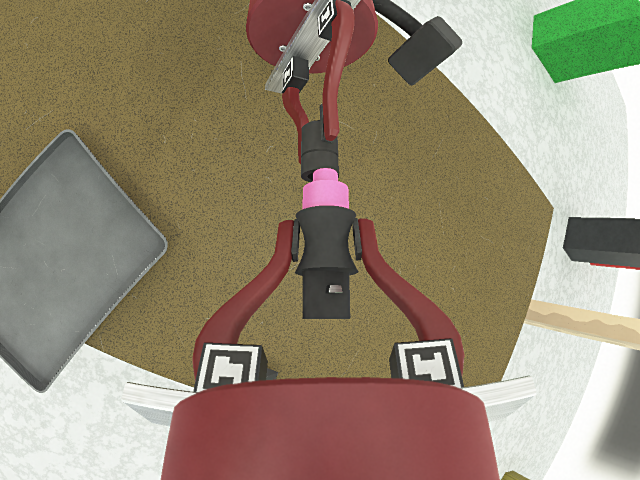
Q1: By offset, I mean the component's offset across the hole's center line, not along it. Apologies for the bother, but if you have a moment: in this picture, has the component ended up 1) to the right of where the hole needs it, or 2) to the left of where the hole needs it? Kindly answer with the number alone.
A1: 1
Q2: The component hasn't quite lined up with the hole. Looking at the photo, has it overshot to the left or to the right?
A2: It has overshot to the right.
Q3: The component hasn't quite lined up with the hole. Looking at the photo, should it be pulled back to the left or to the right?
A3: It should be pulled back to the left.
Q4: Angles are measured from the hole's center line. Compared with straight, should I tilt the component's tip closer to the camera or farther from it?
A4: Closer to the camera.
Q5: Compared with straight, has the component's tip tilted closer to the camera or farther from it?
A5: Farther from the camera.
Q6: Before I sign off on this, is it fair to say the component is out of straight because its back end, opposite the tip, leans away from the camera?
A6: No
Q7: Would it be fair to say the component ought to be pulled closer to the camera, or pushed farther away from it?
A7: pushed
